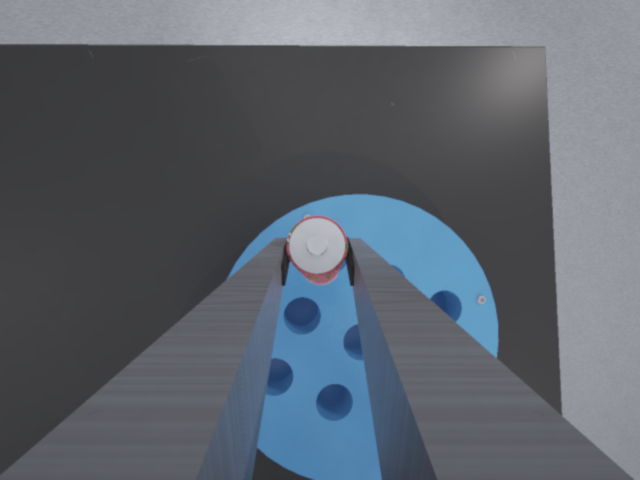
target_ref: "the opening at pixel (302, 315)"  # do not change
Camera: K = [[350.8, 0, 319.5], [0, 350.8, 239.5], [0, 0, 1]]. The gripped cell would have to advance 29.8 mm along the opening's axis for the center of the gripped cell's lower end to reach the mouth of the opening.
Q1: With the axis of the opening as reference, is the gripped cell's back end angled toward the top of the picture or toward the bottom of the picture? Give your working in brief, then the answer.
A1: Tip at [320, 265]
50 mm back along its center line: [318, 252]
If it were straight, that would be at [334, 276]
The difference has a component of 23.9 px toward the top of the picture
At about 2.97 px/mm, that's 23.9 / 2.97 = 8.0 mm
Its back end leans asin(8.0 / 50) = 9° that way, so its tip points toward the bottom of the picture
Answer: up
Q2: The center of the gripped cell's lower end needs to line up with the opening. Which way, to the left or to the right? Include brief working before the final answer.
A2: Tip at [320, 265], opening at [302, 315]
Gap along the axis ≈ 29.8 mm
Pushed straight in, it lands at [315, 262]
Its miss has a component of 13.3 px to the right
Scale that way ≈ 1.78 px/mm
Offset = 13.3 / 1.78 = 7.5 mm
Answer: left
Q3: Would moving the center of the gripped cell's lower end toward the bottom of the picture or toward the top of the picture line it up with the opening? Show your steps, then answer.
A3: Tip at [320, 265], opening at [302, 315]
Gap along the axis ≈ 29.8 mm
Pushed straight in, it lands at [315, 262]
Its miss has a component of 53.6 px toward the top of the picture
Scale that way ≈ 1.78 px/mm
Offset = 53.6 / 1.78 = 30.1 mm
Answer: down
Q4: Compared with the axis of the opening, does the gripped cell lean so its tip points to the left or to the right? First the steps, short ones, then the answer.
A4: Tip at [320, 265]
50 mm back along its center line: [318, 252]
If it were straight, that would be at [334, 276]
The difference has a component of 15.9 px to the left
At about 2.95 px/mm, that's 15.9 / 2.95 = 5.4 mm
Its back end leans asin(5.4 / 50) = 6° that way, so its tip points to the right
Answer: right
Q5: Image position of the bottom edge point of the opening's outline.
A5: [302, 334]
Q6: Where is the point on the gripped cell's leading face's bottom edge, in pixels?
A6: [320, 285]
